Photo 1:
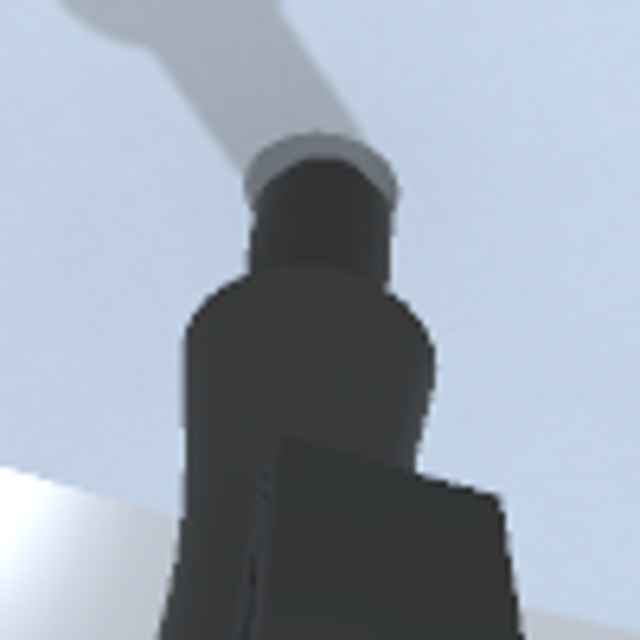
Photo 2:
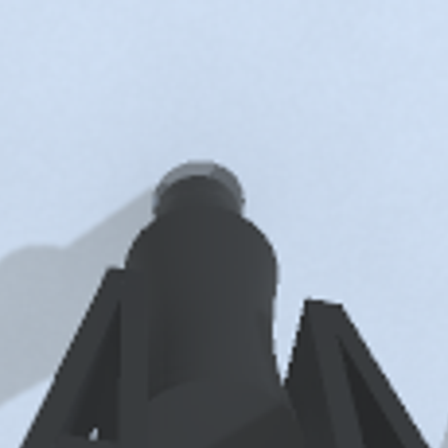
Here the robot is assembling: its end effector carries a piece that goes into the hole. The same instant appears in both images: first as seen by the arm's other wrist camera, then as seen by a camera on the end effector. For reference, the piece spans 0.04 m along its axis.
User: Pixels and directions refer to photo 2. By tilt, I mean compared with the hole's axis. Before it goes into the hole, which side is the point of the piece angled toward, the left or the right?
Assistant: It's angled toward the right.

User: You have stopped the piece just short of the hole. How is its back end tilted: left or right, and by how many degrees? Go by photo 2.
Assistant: Left, 5°

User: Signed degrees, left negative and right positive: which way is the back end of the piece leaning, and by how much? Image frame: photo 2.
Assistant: -5°
